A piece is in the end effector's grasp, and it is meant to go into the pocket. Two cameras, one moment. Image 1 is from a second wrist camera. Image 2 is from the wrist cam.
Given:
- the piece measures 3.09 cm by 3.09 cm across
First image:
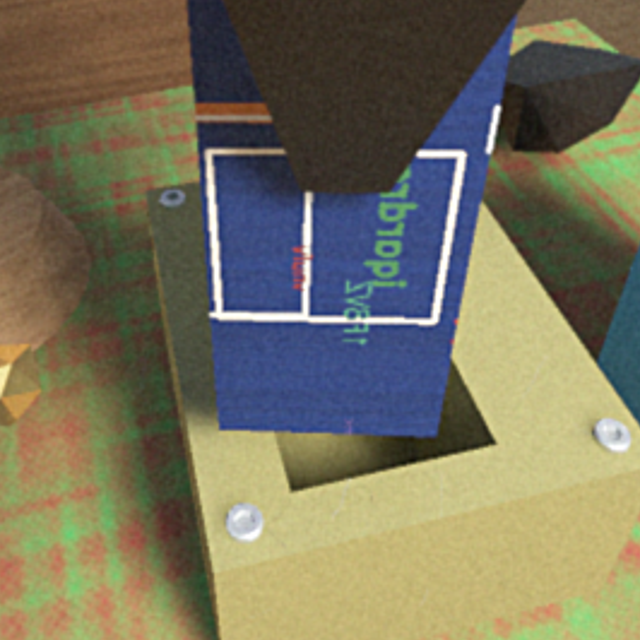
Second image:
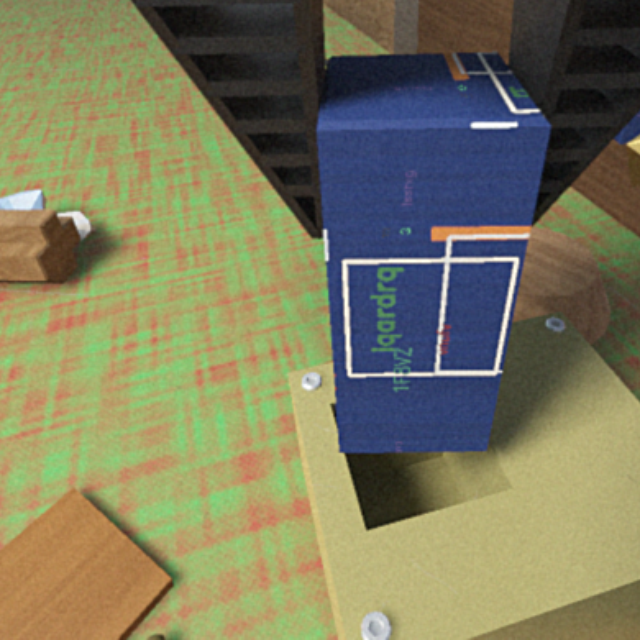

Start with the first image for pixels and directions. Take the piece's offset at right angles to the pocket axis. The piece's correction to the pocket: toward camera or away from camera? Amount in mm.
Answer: Away from camera, 2.1 mm.
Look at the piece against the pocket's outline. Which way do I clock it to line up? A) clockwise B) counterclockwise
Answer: B
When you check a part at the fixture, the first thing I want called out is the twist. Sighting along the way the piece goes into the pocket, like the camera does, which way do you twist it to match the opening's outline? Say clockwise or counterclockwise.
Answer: counterclockwise
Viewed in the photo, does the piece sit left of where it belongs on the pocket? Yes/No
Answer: Yes
